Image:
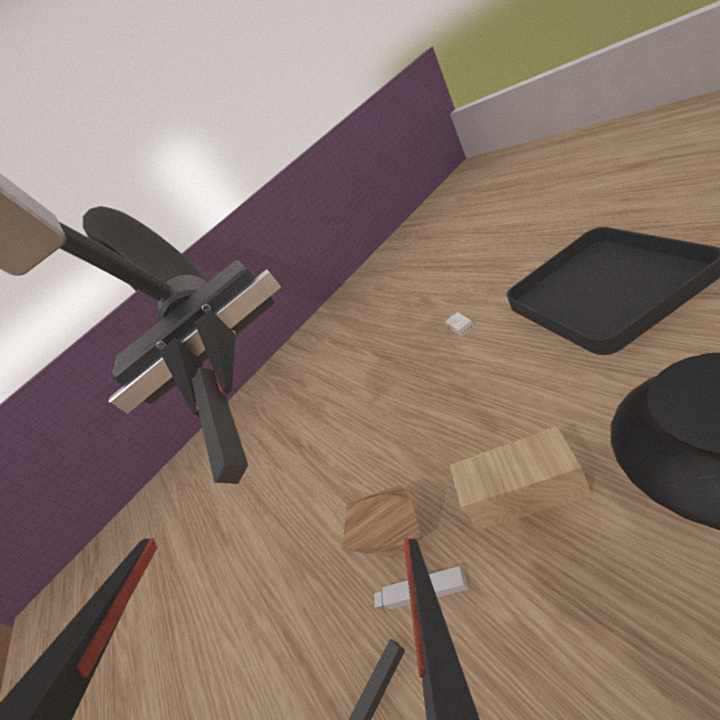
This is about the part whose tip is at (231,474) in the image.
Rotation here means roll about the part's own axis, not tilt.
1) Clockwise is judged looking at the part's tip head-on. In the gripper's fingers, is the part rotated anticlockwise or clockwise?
anticlockwise
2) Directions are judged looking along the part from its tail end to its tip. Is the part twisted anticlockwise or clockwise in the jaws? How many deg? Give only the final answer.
clockwise, 26 degrees
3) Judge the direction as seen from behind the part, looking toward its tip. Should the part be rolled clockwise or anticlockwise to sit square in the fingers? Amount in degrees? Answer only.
anticlockwise, 26 degrees
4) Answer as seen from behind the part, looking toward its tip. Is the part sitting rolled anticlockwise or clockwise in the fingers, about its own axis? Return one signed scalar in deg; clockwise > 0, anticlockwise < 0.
26
